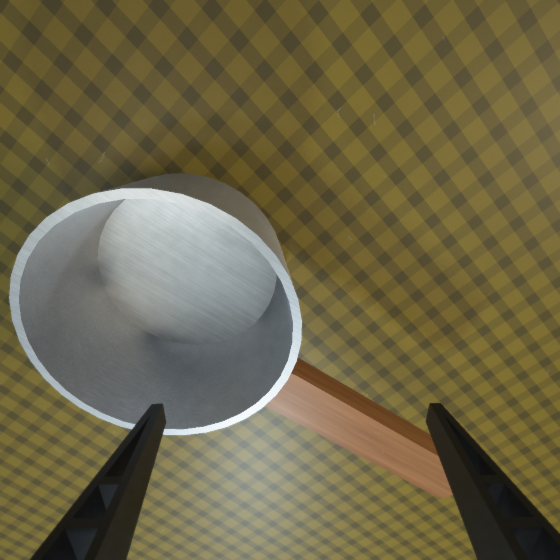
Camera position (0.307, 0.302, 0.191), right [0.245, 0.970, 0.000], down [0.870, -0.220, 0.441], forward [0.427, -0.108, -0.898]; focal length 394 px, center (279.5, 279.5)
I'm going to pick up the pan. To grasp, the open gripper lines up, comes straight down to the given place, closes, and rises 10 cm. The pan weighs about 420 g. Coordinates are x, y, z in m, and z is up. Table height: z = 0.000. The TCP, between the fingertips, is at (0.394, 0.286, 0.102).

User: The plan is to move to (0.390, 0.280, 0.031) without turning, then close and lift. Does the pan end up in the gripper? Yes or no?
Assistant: Yes
